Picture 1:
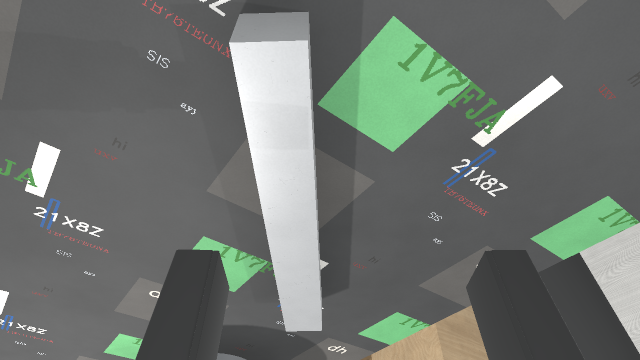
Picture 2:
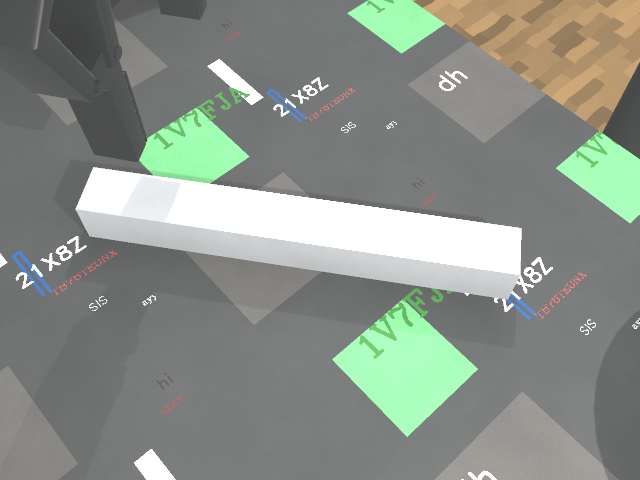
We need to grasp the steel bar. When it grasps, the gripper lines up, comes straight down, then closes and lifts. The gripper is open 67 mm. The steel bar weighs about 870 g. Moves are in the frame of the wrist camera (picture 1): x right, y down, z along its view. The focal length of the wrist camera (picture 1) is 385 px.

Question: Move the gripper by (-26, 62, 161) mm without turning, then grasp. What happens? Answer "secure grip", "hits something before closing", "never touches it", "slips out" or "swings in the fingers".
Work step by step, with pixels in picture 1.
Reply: Open fingertips: (244, 305) and (342, 305)
Their height above the table: 8 mm
Way in: clear.
The fingers overlap it by 16 mm from their tips.
Width at the pads: 24 mm
Once gripped, the pads press on it head-on.
Weight: about 870 g
Center of mass: (293, 221), 95 mm horizontally from the middle of where it's gripped
That's more twist than the pads can resist.
Answer: swings in the fingers

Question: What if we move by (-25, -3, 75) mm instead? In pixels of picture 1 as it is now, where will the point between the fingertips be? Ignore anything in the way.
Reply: (282, 225)

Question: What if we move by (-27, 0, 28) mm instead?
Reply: (264, 250)
